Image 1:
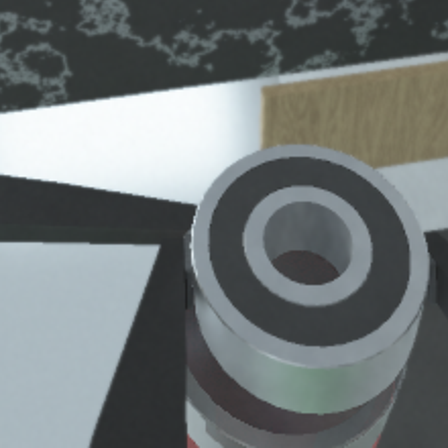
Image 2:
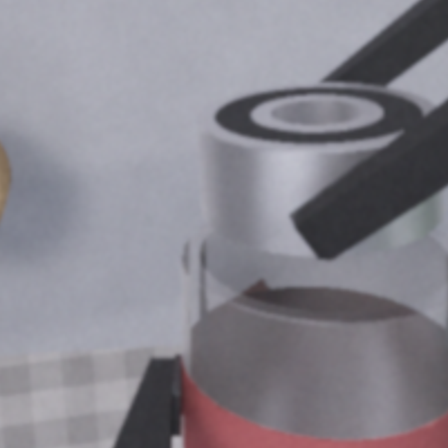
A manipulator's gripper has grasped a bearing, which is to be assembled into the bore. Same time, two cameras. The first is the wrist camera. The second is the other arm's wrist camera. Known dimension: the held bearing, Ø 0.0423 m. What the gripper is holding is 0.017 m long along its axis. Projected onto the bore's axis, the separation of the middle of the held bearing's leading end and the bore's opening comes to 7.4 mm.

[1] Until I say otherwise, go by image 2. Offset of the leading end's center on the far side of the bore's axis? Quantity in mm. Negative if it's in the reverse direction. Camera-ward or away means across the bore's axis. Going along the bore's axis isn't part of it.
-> 3.6
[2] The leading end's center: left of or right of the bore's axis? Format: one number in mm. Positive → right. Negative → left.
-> -0.5
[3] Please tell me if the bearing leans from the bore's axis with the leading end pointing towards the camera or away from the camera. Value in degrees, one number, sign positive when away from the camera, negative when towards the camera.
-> 2
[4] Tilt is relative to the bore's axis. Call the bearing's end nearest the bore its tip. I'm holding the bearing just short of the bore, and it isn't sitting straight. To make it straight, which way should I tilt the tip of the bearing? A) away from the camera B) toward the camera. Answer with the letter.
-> B
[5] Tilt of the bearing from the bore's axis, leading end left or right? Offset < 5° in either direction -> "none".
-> none
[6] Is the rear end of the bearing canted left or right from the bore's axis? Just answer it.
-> Left
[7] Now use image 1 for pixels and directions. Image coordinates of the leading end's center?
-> [303, 289]
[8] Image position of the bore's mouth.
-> [281, 307]
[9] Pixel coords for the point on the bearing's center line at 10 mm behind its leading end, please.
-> [305, 261]
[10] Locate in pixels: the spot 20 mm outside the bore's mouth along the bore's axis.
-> [288, 256]
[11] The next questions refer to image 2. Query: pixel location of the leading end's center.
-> [320, 203]
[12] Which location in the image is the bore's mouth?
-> [323, 252]
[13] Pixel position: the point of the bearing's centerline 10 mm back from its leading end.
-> [318, 148]
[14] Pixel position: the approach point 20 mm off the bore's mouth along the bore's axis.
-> [324, 138]
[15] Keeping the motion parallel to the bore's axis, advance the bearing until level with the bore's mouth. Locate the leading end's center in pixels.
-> [320, 243]
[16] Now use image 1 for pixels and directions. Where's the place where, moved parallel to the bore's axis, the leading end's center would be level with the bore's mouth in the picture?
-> [300, 307]
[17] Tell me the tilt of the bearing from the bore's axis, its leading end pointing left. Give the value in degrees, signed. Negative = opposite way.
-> -2
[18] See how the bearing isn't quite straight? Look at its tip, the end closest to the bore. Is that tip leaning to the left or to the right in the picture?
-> Right
